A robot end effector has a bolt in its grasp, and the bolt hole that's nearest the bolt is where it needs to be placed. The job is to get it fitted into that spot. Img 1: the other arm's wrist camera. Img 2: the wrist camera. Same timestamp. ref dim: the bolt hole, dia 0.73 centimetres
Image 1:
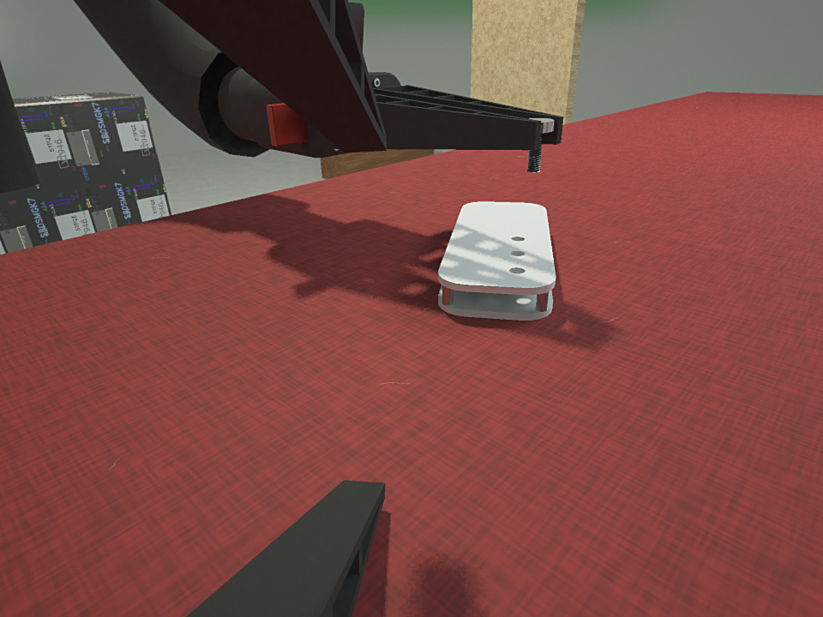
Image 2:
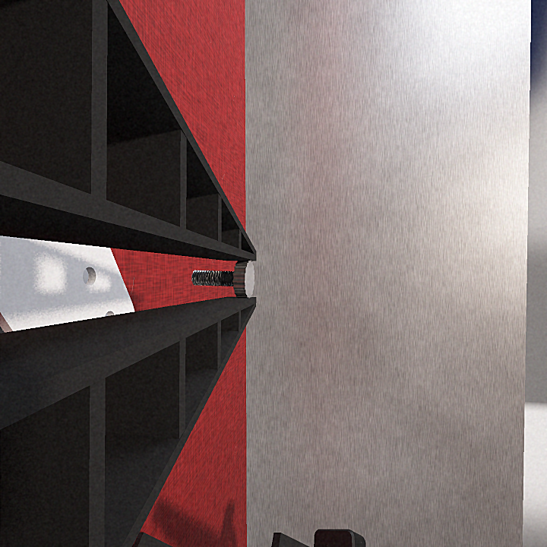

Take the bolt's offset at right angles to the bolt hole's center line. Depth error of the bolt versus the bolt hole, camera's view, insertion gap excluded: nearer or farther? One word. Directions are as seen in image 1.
nearer
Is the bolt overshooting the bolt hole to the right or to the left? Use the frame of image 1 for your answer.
right
